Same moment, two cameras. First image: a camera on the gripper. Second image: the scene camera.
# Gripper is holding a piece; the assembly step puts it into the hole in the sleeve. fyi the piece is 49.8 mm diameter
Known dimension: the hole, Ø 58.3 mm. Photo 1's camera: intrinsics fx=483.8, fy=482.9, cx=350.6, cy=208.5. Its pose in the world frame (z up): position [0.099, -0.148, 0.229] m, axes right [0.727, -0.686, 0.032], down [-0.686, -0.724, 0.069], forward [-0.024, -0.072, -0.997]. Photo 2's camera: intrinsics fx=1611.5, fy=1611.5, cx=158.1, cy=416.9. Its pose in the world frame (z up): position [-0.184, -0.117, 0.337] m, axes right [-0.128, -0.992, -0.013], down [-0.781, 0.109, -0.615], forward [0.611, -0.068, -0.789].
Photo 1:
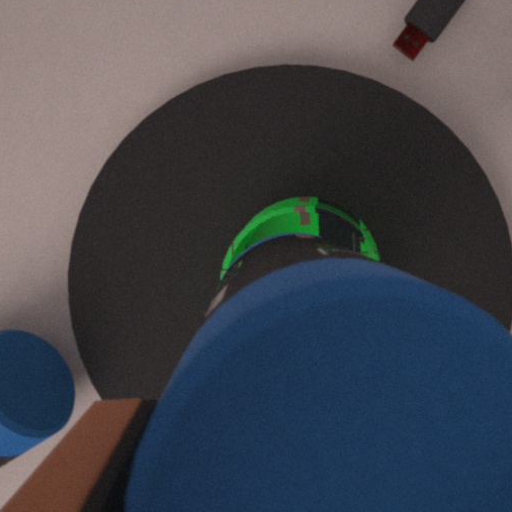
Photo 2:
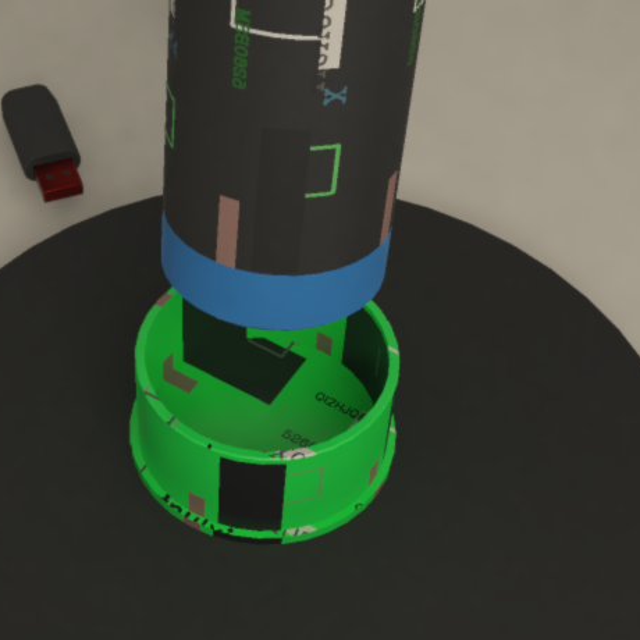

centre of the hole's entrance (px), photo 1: (301, 286)
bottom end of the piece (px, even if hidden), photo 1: (293, 308)
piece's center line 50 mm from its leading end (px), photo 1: (310, 352)
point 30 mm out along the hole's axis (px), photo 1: (294, 306)
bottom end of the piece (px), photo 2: (272, 266)
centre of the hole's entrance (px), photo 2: (266, 353)
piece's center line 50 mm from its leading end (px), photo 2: (290, 67)
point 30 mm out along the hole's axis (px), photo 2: (272, 266)
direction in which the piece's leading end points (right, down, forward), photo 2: [-0.03, 0.74, 0.67]
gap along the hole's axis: 30.6 mm
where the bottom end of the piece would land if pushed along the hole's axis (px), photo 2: (266, 354)
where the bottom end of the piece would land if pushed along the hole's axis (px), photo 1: (300, 286)
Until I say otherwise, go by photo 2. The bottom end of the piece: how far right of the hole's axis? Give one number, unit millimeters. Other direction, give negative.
0.0
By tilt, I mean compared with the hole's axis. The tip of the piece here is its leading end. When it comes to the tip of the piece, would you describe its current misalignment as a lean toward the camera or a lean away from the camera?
Toward
